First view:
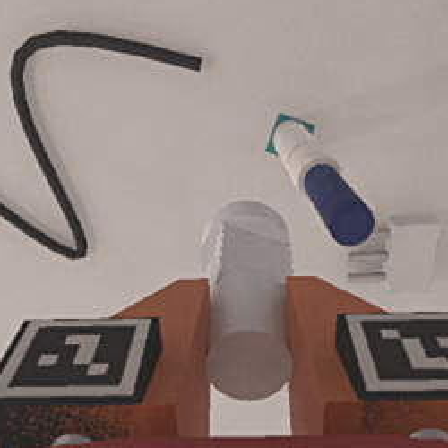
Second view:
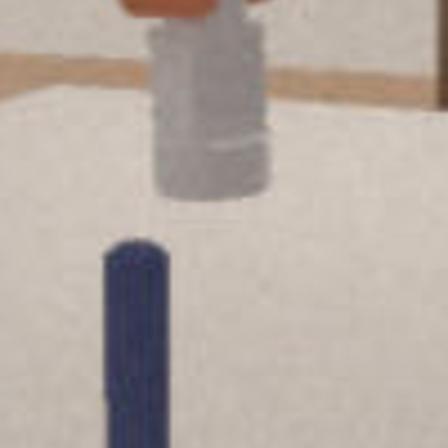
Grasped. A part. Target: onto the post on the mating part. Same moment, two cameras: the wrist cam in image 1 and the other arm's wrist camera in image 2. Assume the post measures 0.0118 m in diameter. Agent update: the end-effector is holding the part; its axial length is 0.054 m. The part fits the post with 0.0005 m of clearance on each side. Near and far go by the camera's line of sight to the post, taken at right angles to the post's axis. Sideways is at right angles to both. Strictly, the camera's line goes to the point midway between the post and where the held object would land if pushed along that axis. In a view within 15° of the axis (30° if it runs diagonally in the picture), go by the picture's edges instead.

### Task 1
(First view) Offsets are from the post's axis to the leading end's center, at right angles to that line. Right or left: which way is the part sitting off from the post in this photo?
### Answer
left
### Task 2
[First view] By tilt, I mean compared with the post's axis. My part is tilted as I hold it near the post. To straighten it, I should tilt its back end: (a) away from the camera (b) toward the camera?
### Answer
b
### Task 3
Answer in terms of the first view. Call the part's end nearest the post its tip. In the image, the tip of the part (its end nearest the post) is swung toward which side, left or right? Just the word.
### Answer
right
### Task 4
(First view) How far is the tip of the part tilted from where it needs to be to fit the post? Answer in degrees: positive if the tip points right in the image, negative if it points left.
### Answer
+5°
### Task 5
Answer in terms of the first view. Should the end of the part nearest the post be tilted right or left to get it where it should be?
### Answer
left
